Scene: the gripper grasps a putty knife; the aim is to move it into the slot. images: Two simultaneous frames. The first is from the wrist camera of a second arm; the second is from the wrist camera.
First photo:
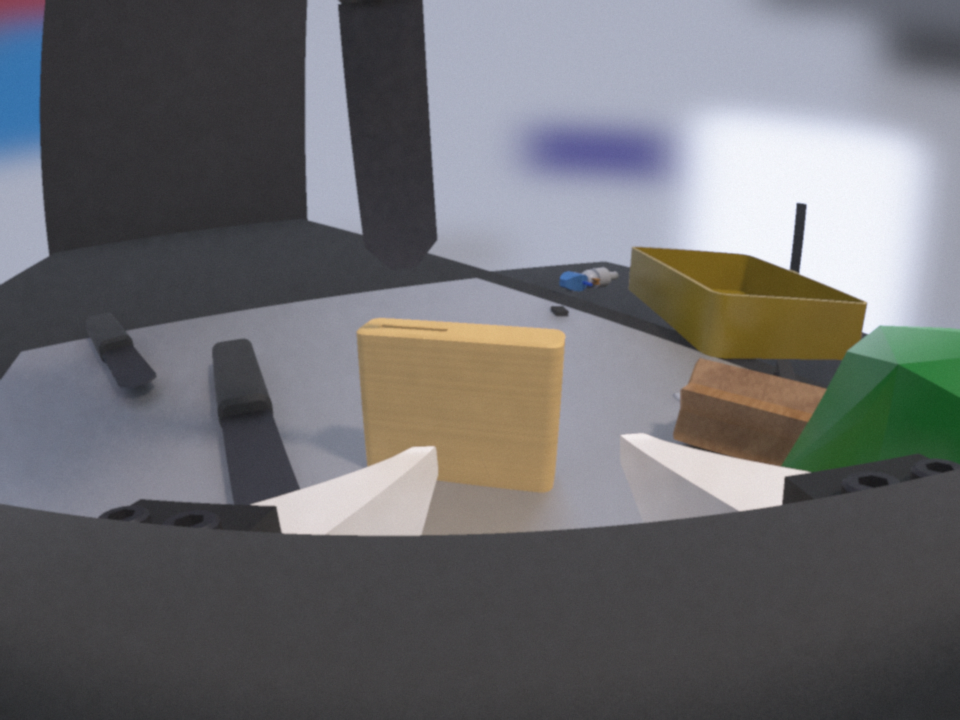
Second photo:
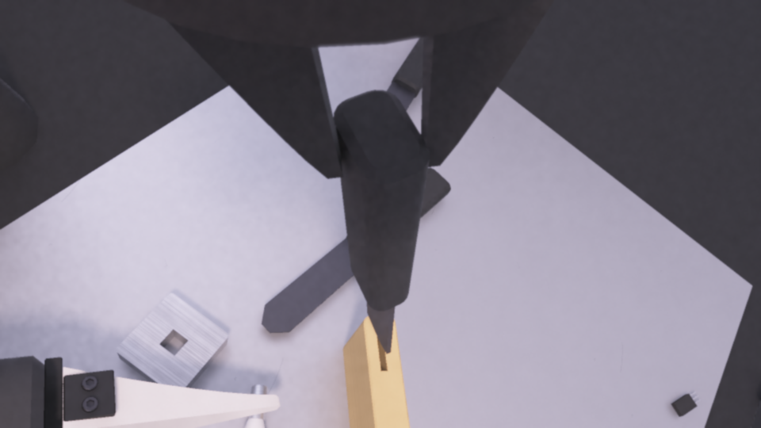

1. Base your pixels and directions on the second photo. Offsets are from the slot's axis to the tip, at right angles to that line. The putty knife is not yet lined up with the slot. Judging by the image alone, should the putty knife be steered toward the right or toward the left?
Toward the right
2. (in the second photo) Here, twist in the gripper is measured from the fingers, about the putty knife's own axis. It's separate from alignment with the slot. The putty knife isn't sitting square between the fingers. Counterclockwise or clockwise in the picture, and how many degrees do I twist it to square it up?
Clockwise, 19°
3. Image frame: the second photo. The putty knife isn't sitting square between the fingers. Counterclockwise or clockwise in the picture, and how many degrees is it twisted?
Counterclockwise, 19°
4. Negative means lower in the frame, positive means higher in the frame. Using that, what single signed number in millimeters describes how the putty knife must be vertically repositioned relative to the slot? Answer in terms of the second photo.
+1.0 mm
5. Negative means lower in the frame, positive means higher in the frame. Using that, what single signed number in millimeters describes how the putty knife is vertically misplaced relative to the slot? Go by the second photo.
-1.0 mm
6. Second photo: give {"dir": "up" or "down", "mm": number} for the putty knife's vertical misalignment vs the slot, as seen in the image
{"dir": "down", "mm": 1.0}
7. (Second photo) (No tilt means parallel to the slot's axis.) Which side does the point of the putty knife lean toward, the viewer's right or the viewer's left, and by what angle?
The viewer's right, 15°
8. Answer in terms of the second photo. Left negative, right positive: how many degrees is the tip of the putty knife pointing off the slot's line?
15°
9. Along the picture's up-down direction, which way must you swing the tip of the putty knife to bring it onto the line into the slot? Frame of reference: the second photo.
Downward
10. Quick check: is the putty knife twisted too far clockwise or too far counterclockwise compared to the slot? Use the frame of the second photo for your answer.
counterclockwise
